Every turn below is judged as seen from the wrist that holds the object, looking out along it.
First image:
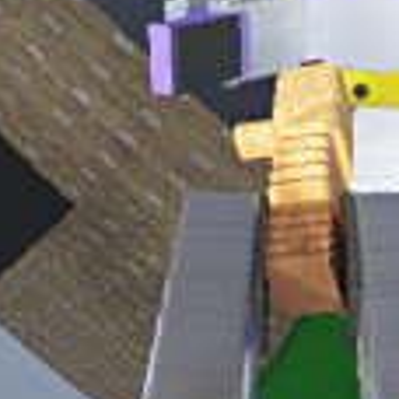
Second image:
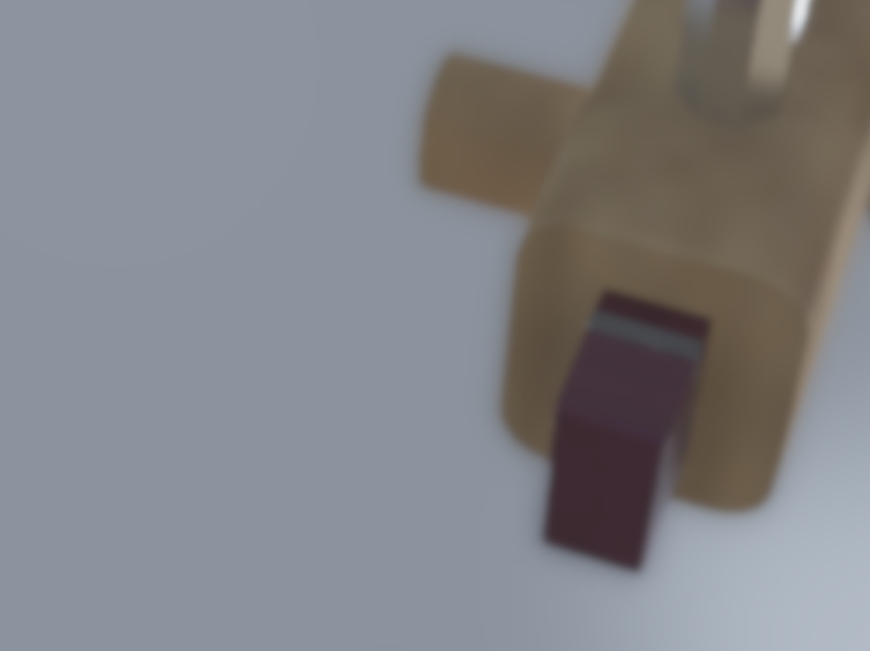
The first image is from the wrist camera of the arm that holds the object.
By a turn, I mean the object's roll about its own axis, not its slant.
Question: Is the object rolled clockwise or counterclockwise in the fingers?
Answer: Counterclockwise
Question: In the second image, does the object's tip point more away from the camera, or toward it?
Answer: Toward
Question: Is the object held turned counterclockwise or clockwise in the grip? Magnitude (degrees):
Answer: 12° counterclockwise
